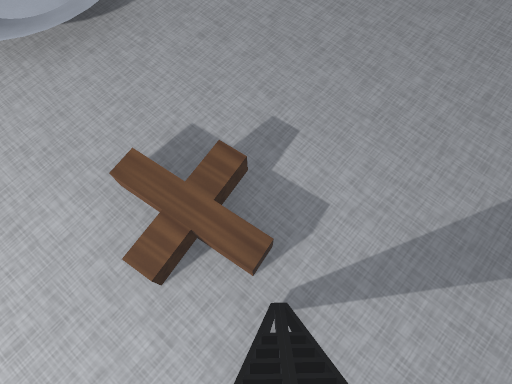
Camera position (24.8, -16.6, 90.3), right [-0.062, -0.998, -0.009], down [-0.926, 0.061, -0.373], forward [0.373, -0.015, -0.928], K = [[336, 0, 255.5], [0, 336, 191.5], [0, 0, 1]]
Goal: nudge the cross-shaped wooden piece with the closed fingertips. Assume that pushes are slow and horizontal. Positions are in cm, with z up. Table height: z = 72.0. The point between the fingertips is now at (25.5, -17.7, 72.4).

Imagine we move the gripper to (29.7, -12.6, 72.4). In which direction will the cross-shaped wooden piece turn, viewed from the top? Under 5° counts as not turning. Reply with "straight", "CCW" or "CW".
CW

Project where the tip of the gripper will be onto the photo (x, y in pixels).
(180, 233)

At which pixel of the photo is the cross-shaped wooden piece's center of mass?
(191, 210)

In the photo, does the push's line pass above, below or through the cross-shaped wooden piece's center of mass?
Below it
